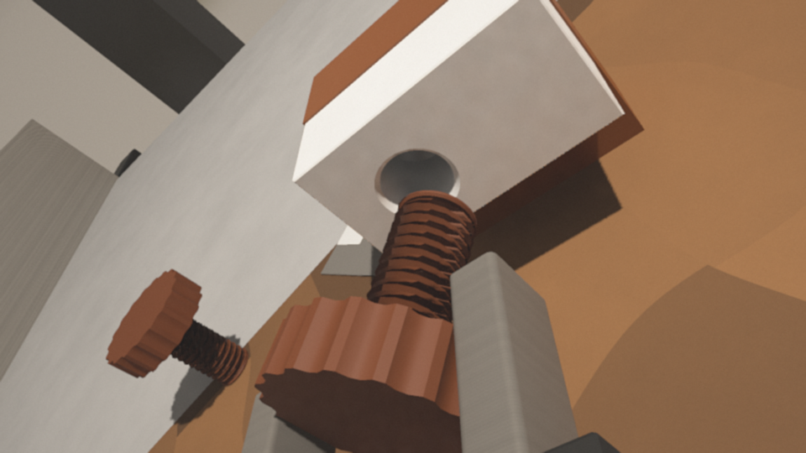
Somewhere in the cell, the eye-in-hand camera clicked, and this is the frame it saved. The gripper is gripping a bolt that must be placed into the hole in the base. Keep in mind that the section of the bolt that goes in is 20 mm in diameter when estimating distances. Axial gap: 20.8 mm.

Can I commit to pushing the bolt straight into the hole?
Not yet. Tilt the bolt's tail end 17° to the right and 12° nearer to the camera, pivoting on its leading end. Move the bolt 5 mm to the left and 6 mm further from the camera. Then guide it straight in.
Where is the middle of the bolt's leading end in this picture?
[437, 215]
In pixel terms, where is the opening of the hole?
[417, 184]
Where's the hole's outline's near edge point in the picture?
[414, 153]
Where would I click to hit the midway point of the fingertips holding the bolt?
[388, 350]
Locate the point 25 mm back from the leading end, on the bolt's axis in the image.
[411, 303]
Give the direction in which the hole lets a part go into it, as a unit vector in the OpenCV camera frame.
[-0.01, -0.64, 0.77]
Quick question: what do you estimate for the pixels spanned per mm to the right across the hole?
3.6
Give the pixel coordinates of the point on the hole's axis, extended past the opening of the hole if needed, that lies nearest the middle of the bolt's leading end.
[419, 234]
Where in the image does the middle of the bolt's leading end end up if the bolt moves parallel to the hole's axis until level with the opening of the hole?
[433, 166]
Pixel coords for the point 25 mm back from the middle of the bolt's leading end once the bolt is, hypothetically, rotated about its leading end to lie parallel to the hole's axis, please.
[444, 291]
